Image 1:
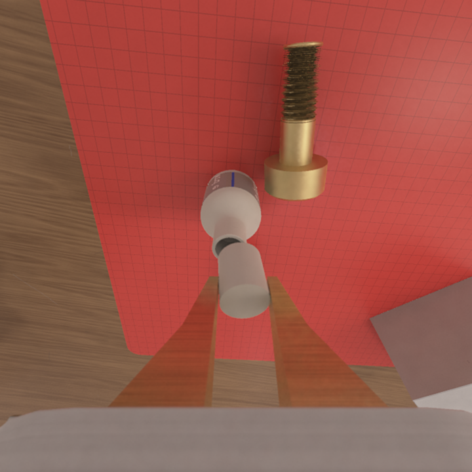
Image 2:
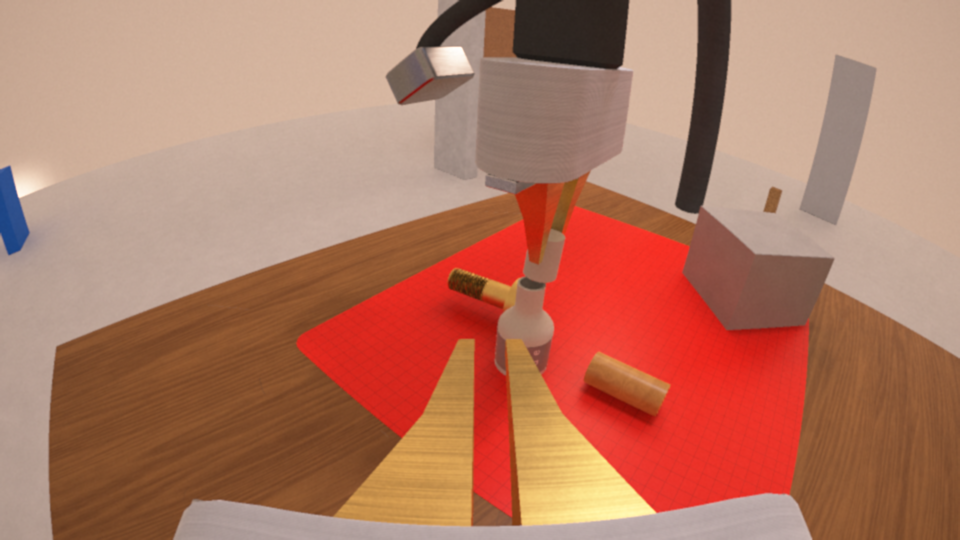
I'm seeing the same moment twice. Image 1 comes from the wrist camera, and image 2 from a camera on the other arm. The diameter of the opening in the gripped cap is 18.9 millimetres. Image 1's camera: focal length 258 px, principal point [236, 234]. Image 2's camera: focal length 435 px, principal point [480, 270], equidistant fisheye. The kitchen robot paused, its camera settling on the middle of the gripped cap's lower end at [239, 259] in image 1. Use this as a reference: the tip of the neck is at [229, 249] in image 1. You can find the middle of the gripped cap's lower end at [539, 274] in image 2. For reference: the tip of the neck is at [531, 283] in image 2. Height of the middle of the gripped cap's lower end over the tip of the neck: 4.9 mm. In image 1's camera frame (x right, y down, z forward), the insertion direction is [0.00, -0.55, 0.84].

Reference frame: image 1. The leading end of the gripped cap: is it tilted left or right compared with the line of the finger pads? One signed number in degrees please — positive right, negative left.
-5
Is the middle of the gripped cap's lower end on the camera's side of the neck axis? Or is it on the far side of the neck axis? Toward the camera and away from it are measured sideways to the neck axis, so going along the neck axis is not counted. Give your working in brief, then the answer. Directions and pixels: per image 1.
Image 1: leading end at [239, 259], neck at [229, 249]
Image 2: leading end at [539, 274], neck at [531, 283]
Let g be the gap along the axis, d the offset away from image 1's camera, and s the offset to the right in image 1
s ≈ 5.1 mm
In image 1 it looks 4.7 mm out along the axis: 0.6 g + 0.8 d - 0.03 s = 4.7
In image 2 it looks 6.1 mm out along the axis: 0.85 g - 0.23 d + 0.47 s = 6.1
Solving: g = 5.0 mm, d = 2.3 mm
=> Far side
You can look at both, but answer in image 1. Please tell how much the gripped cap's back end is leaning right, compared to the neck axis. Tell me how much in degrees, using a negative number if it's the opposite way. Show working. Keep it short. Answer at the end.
Leading end at [239, 259]
20 mm back along its center line: [243, 288]
If it were straight, that would be at [239, 287]
The difference has a component of 3.6 px right
At about 2.23 px/mm, that's 3.6 / 2.23 = 1.6 mm
Its back end leans asin(1.6 / 20) = 5° that way, so its leading end points left
=> 5
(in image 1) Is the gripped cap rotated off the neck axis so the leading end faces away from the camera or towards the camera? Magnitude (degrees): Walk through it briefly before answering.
If it were straight, the gripped cap would be seen about 39° from end-on
It's seen about 41° from end-on
Its back end leans 41 - 39 = 2° away from the camera, so its leading end points towards the camera
=> 2° towards
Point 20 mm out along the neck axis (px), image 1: [228, 275]
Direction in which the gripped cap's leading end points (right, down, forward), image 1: [-0.08, -0.58, 0.81]
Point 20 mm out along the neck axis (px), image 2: [535, 255]
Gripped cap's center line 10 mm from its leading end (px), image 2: [542, 260]
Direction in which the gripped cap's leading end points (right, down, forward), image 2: [-0.12, 0.88, 0.46]
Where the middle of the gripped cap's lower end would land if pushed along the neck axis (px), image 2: [538, 281]
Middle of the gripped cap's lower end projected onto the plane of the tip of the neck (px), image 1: [239, 253]
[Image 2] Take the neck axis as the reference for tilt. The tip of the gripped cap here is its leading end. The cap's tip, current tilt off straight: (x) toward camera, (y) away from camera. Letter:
x
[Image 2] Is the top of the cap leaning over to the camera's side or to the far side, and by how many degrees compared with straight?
To the far side, 3 degrees.
